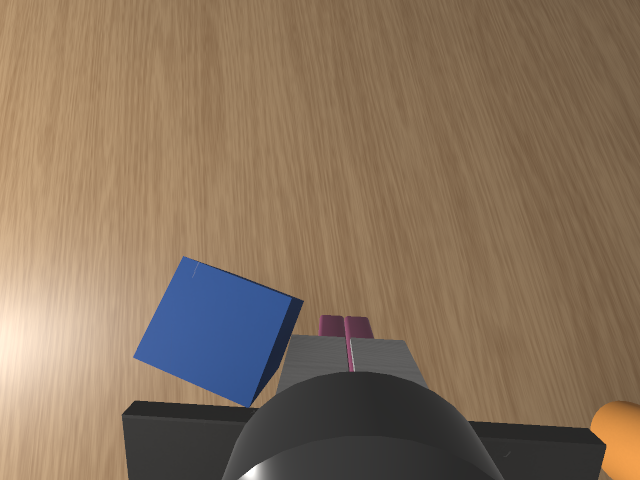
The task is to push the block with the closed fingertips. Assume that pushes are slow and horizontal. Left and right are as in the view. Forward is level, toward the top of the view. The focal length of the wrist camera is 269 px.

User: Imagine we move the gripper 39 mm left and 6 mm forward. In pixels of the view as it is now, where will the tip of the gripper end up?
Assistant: (268, 322)

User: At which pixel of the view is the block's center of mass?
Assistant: (239, 322)

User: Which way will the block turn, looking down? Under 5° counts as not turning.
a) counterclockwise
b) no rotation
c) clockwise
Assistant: b

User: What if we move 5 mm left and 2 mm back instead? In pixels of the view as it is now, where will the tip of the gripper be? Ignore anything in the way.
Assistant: (333, 339)

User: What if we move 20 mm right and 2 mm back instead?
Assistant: (381, 340)

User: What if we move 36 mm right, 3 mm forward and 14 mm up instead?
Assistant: (421, 331)
